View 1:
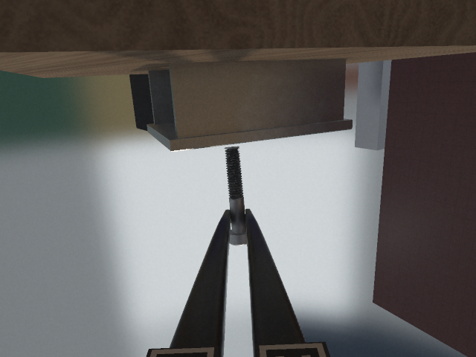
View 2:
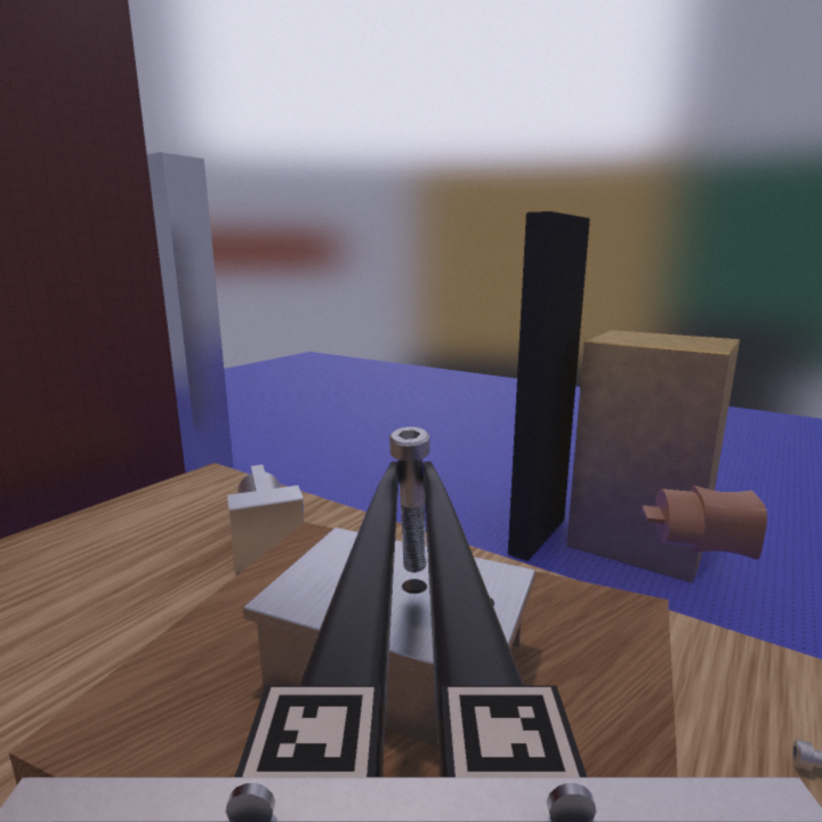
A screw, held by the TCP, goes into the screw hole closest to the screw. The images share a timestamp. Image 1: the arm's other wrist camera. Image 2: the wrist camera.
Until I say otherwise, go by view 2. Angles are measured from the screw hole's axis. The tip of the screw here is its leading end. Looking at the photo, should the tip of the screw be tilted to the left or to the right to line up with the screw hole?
To the left.
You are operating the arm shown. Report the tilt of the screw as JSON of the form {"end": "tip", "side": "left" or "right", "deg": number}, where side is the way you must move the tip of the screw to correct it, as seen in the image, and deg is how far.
{"end": "tip", "side": "left", "deg": 2}
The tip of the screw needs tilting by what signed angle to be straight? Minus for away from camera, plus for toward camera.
+8°
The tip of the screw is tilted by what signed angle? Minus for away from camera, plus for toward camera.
-8°
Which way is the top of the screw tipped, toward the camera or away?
toward
